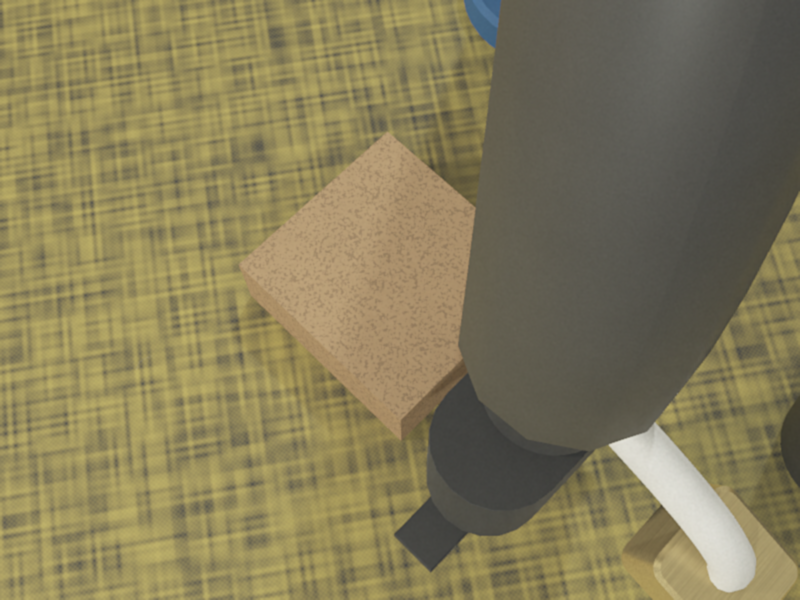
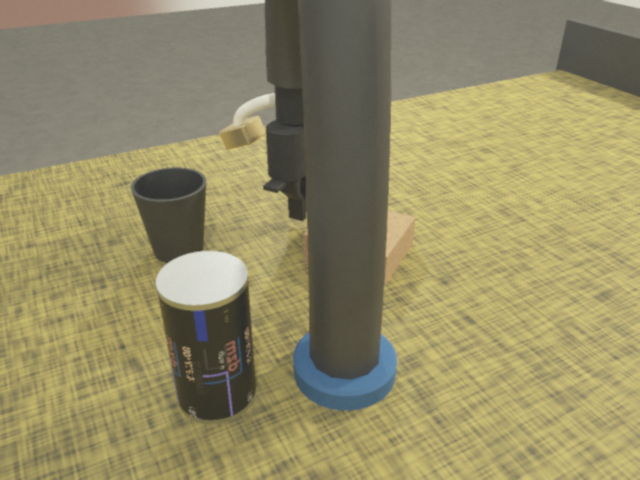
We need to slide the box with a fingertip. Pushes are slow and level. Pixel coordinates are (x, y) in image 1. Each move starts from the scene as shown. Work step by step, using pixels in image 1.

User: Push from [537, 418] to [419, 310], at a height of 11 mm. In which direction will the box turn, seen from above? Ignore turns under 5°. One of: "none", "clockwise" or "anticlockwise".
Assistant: Center of mass: [394, 284]
Looking along the push, its line passes 1 mm right of the center of mass.
That leaves almost no lever to turn it.
Answer: none

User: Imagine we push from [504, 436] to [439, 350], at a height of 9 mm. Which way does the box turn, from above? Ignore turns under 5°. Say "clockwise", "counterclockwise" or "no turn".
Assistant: Center of mass: [394, 284]
The line of the push goes through the center of mass.
That leaves almost no lever to turn it.
Answer: no turn

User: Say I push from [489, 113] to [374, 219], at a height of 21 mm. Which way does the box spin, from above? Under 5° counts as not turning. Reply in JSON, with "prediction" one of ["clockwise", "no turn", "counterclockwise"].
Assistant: Center of mass: [394, 284]
Looking along the push, its line passes 28 mm right of the center of mass.
Pushing on the right turns it counterclockwise.
Answer: {"prediction": "counterclockwise"}

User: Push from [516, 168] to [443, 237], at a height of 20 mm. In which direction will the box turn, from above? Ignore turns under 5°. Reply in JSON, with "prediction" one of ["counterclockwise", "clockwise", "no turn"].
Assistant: Center of mass: [394, 284]
The line of the push goes through the center of mass.
That leaves almost no lever to turn it.
Answer: {"prediction": "no turn"}

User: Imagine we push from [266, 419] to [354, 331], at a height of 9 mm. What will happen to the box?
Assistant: Center of mass: [394, 284]
The line of the push goes through the center of mass.
That leaves almost no lever to turn it.
Answer: It slides along with almost no turn.
